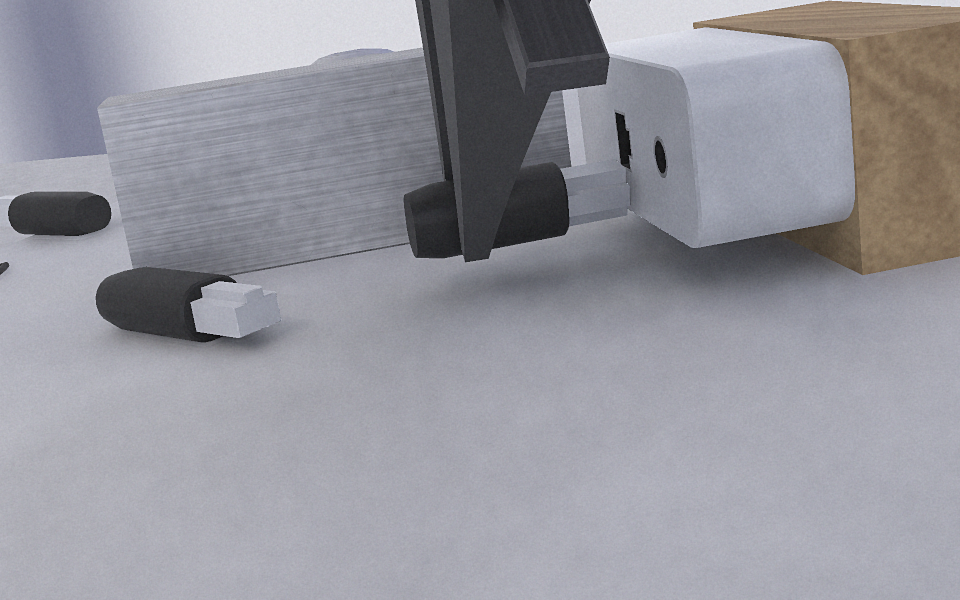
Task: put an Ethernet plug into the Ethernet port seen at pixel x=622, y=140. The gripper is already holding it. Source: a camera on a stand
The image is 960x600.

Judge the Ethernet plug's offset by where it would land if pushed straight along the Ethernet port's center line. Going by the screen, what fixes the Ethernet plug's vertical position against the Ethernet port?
Bring it higher

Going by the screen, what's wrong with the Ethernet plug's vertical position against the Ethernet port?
It's low

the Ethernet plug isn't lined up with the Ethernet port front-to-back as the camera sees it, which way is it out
back, away from the camera

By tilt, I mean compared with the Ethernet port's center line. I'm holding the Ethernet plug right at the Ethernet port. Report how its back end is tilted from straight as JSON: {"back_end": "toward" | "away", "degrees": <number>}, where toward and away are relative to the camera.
{"back_end": "toward", "degrees": 3}

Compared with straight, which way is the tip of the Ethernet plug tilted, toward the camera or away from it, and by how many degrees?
Away from the camera, 3°
